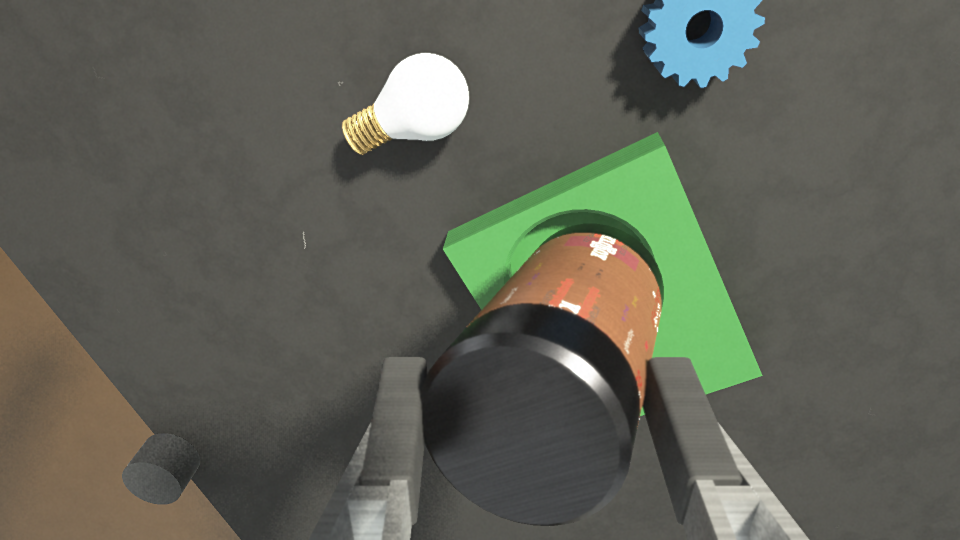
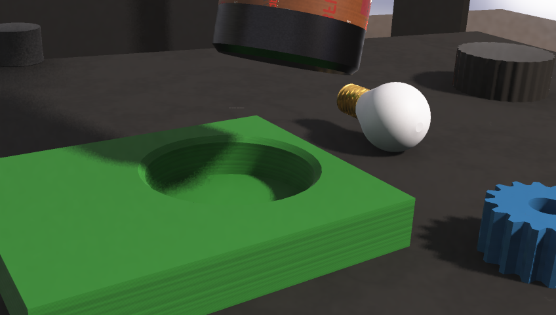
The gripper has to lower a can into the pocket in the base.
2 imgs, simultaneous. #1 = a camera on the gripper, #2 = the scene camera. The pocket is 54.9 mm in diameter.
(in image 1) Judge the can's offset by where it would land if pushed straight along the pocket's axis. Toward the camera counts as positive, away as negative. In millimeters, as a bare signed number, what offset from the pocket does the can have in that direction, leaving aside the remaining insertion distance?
15
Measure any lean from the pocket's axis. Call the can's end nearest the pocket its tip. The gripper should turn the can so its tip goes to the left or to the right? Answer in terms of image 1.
So the tip goes to the left.
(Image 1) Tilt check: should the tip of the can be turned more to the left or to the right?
left
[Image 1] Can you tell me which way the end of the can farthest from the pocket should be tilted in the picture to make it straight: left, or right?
Right
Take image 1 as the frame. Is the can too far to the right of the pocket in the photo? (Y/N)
Y
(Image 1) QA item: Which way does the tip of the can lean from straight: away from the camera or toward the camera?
The tip leans 12° away from the camera.
